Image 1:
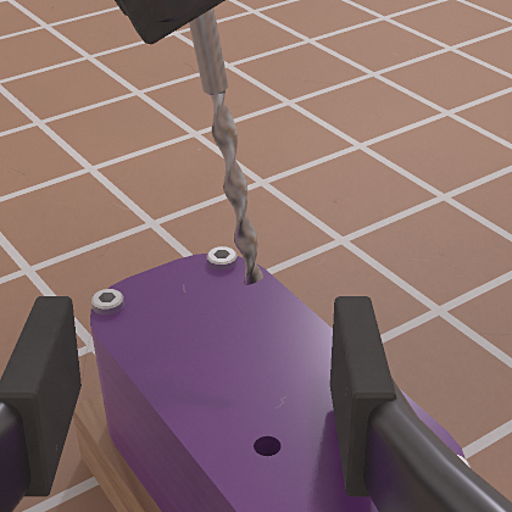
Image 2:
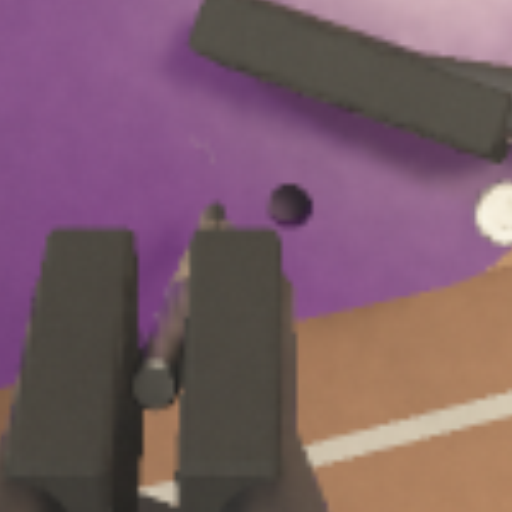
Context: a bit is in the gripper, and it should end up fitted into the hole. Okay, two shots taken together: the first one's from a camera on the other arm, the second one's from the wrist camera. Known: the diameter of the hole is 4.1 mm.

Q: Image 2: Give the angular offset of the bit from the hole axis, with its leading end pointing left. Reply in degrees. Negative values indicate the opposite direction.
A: -4.3
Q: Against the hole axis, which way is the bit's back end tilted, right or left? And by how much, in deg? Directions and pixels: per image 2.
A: left, 4.3°
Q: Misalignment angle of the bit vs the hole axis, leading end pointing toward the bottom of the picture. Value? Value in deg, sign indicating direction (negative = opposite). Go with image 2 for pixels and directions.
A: -7.4
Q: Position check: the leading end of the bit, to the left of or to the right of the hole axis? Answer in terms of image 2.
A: left
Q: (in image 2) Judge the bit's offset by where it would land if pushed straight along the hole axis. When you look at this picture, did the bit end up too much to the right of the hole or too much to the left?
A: left
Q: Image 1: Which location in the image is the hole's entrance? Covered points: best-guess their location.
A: (267, 446)
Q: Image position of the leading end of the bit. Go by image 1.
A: (253, 280)
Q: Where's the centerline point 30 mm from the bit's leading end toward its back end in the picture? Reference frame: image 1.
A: (211, 68)
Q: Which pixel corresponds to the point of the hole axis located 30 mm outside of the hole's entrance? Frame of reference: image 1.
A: (266, 284)
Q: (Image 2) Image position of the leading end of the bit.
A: (219, 220)
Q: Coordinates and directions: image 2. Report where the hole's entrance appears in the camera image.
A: (289, 206)
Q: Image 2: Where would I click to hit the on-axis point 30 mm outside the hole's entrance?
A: (301, 230)
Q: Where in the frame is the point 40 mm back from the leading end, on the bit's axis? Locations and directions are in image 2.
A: (170, 345)
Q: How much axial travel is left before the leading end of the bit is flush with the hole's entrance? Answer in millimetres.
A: 26 mm
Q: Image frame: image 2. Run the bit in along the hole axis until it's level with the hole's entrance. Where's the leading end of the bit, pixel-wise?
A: (219, 200)
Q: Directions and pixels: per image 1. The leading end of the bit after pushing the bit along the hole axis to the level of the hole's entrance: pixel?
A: (256, 416)
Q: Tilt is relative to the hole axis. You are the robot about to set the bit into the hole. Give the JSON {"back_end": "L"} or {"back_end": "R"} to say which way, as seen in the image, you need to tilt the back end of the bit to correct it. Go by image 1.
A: {"back_end": "R"}
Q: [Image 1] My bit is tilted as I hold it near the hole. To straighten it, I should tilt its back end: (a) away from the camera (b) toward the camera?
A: b
